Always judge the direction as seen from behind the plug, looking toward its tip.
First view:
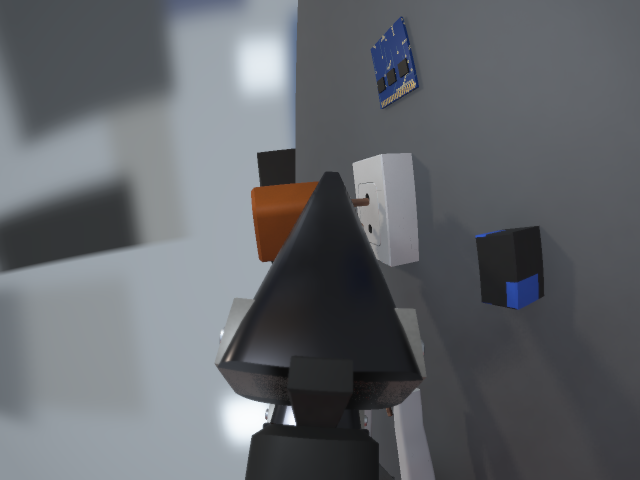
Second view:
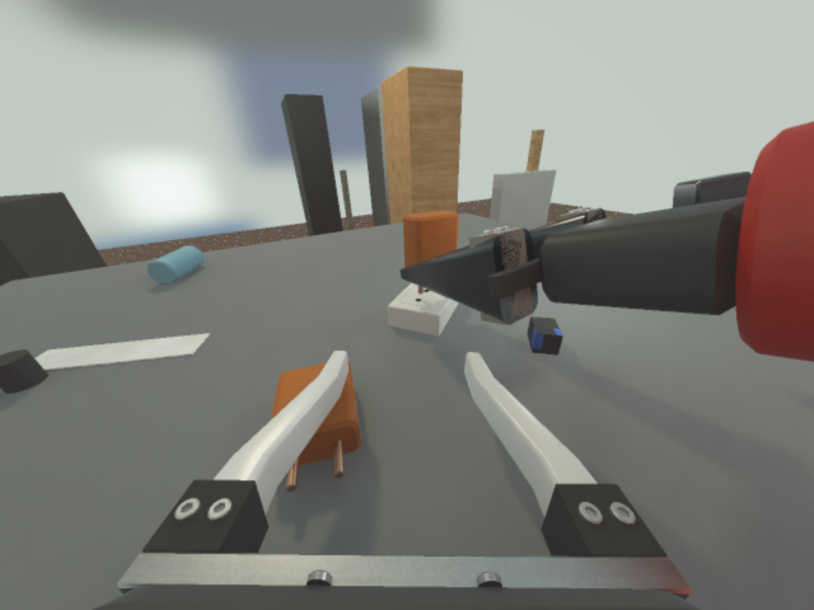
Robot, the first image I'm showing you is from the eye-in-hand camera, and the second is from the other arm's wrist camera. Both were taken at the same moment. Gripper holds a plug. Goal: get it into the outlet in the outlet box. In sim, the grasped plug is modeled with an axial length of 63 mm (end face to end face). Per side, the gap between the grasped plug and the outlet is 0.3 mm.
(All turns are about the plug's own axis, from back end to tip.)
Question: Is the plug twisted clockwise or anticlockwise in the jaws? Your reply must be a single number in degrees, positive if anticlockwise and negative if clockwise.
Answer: -6
